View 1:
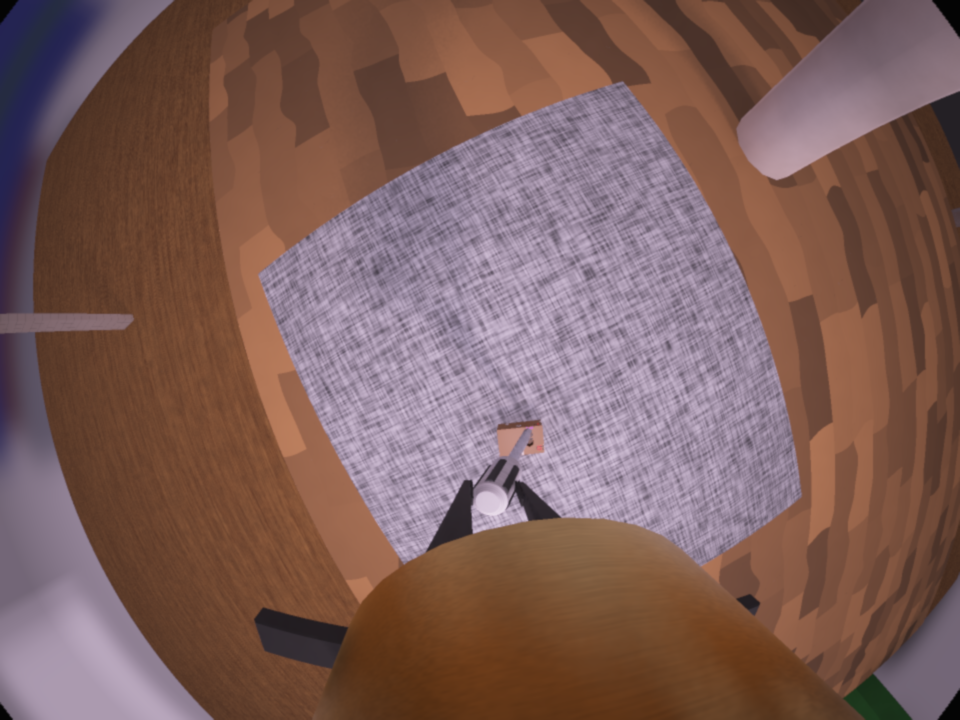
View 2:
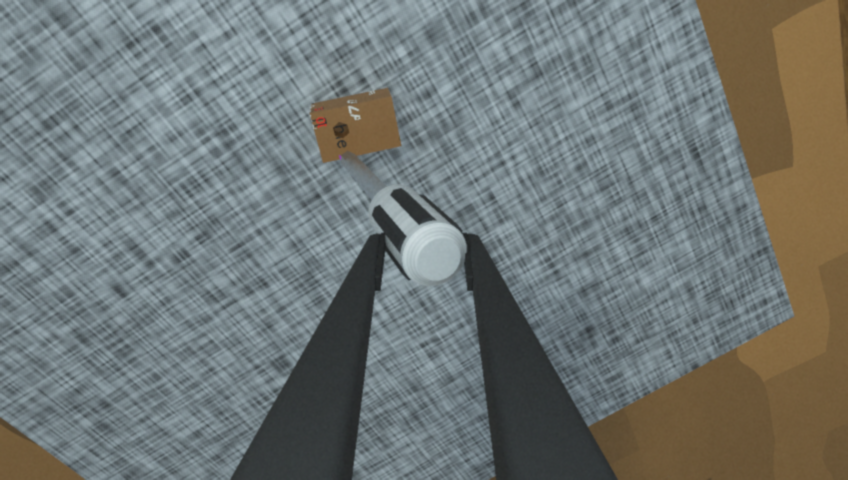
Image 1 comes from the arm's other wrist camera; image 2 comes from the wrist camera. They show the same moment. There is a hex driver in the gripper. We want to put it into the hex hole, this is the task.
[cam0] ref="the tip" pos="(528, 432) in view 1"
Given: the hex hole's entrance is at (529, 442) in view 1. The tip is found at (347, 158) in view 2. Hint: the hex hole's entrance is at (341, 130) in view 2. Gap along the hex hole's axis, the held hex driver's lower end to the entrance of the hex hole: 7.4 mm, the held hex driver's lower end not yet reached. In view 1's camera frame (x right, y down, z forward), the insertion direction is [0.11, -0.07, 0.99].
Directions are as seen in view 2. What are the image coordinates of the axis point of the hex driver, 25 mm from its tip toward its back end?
(361, 173)
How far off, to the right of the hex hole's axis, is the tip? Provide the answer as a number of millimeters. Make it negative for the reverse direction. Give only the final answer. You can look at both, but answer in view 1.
0
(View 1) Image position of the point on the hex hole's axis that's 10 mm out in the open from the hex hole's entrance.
(529, 446)
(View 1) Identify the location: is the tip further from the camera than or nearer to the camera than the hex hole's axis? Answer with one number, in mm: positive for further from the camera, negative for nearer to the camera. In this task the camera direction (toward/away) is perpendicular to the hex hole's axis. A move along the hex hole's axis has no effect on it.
-10
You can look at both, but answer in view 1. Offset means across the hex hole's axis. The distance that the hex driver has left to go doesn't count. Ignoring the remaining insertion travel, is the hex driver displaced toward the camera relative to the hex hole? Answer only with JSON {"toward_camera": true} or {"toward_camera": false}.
{"toward_camera": true}
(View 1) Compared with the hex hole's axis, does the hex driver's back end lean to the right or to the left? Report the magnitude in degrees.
11° left
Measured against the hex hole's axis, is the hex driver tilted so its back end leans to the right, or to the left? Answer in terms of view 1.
Left
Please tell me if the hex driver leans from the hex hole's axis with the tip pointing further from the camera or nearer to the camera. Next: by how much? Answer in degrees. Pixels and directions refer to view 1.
1° nearer
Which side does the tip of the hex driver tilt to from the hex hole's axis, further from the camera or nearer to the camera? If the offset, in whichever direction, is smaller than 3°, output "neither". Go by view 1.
neither
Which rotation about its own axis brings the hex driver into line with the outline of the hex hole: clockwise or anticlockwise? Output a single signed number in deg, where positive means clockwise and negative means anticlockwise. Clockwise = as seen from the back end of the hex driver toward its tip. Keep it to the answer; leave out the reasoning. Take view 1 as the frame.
-10
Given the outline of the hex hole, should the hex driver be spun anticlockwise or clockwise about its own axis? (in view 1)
Anticlockwise
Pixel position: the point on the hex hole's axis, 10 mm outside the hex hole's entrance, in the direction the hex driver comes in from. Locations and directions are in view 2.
(341, 136)
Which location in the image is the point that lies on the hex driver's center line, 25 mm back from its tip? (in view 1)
(522, 443)
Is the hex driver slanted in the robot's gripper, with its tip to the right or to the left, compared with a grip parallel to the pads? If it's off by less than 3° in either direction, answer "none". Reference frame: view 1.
Right
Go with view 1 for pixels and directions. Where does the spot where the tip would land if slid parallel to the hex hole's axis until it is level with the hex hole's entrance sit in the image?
(527, 429)
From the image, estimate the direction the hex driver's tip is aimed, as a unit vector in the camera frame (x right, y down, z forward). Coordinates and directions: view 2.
[-0.33, -0.36, 0.88]
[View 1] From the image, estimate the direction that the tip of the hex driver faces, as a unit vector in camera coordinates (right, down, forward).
[0.30, -0.12, 0.95]
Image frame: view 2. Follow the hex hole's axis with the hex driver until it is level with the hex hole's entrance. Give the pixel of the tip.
(347, 153)
